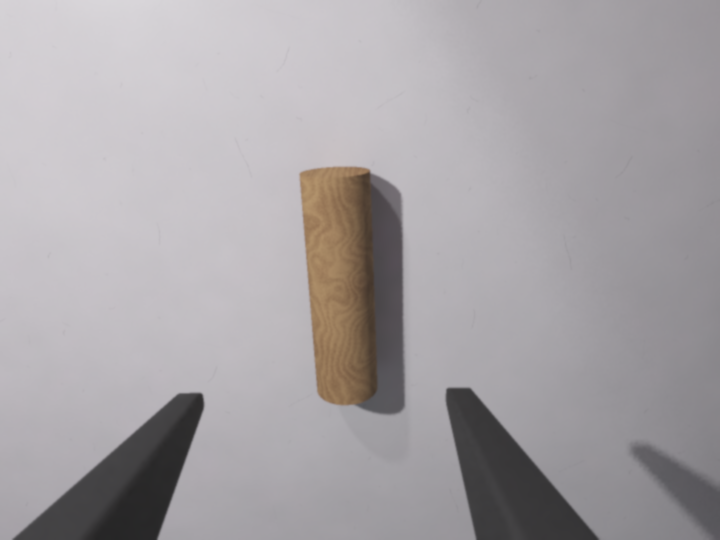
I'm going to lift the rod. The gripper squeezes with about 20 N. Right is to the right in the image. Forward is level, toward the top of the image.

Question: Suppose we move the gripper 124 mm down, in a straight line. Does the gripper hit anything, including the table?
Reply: No.

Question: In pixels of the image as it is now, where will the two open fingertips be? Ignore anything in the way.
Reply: [274, 255] and [403, 252]

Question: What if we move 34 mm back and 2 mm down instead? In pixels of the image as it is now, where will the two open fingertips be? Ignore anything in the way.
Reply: [218, 493] and [437, 489]

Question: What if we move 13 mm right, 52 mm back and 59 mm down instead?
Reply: [288, 423] and [445, 420]

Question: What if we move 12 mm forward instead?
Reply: [199, 362] and [448, 357]

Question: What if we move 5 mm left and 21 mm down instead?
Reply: [206, 359] and [416, 355]
